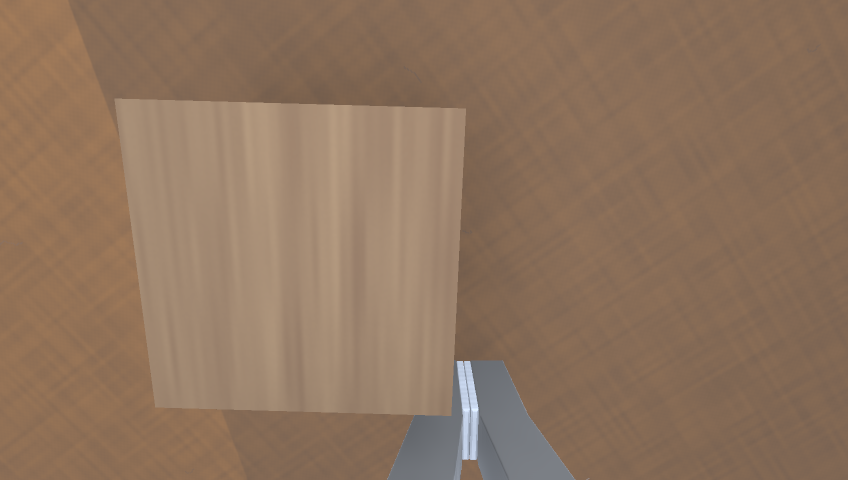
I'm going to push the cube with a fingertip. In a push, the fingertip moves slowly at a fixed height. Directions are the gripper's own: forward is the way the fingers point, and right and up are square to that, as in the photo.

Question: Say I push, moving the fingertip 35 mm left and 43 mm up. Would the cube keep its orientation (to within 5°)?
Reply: Yes.

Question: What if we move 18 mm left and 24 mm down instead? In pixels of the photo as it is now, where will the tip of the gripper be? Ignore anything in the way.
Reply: (400, 454)

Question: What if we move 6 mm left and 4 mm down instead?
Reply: (443, 393)

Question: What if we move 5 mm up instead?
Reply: (463, 367)
